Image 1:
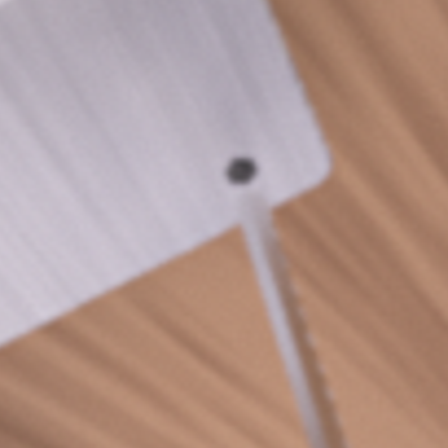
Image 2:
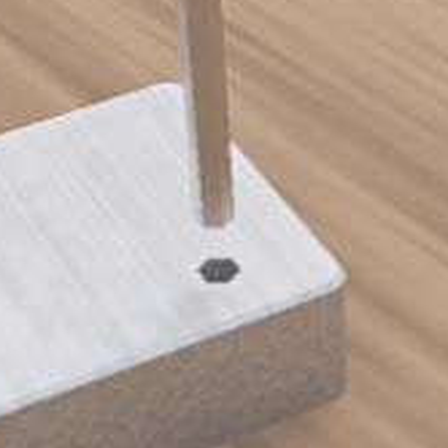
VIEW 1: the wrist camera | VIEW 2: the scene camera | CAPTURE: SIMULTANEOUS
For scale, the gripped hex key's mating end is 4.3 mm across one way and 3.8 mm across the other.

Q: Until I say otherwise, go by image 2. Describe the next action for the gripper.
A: It's lined up and straight, so guide it straight in.

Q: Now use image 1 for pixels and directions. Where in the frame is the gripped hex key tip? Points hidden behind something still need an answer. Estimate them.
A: x=250, y=202

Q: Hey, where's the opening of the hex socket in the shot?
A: x=241, y=171

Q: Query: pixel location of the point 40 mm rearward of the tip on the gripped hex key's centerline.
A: x=322, y=423

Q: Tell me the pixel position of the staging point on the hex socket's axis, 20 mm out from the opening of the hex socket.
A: x=272, y=266

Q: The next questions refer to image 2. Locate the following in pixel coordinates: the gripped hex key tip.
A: x=214, y=218

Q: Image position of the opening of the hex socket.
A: x=219, y=270

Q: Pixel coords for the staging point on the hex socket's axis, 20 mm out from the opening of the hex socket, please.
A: x=208, y=116

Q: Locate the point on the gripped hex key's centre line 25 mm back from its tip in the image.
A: x=199, y=16

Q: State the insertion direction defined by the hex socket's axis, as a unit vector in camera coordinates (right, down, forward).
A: [0.03, 0.77, 0.63]

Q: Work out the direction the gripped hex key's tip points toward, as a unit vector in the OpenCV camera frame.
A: [0.03, 0.77, 0.64]

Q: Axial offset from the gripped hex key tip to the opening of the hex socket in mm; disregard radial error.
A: 7 mm

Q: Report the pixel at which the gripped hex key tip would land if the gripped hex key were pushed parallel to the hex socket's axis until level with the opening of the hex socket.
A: x=218, y=270

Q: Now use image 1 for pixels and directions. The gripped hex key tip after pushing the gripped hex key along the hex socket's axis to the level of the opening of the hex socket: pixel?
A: x=240, y=171

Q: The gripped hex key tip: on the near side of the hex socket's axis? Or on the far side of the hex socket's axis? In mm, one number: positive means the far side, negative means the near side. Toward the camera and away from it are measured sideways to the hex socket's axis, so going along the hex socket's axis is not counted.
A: 0
